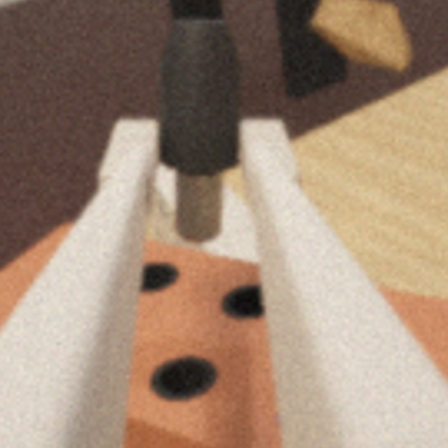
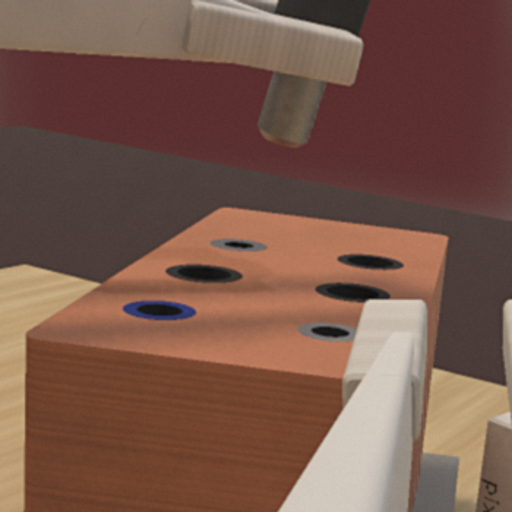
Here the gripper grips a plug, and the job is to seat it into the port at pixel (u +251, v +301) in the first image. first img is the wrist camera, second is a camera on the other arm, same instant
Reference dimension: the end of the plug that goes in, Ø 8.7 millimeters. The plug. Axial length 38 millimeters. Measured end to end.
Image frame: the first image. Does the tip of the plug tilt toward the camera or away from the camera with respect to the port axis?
toward
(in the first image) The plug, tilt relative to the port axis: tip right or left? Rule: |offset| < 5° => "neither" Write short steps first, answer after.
Tip at [198, 237]
30 mm back along its center line: [200, 71]
If it were straight, that would be at [171, 80]
The difference has a component of 30.4 px right
At about 6.0 px/mm, that's 30.4 / 6.0 = 5.1 mm
Its back end leans asin(5.1 / 30) = 10° that way, so its tip points left
=> left
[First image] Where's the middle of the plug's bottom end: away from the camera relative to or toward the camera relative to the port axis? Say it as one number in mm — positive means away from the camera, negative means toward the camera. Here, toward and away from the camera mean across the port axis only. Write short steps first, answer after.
The first image: tip at [198, 237], port at [251, 301]
The second image: tip at [280, 141], port at [352, 292]
Let g be the gap along the axis, d the offset away from the first image's camera, and s the offset to the right in the first image
s ≈ -8.2 mm
In the first image it looks 12.7 mm out along the axis: 0.81 g + 0.58 d + 0.02 s = 12.7
In the second image it looks -14.5 mm across the axis (right is positive): 0.87 d + 0.49 s = -14.5
Solving: g = 24.5 mm, d = -12.0 mm
=> -12.0
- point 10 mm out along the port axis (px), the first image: [245, 261]
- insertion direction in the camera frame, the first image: [0.15, 0.90, 0.41]
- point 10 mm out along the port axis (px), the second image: [358, 236]
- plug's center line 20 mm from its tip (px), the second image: [316, 24]
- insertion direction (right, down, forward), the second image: [-0.12, 0.95, 0.28]
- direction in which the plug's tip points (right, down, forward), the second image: [-0.35, 0.88, 0.32]
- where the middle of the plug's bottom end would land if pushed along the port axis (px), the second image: [269, 282]
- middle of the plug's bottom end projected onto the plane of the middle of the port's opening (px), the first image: [216, 342]
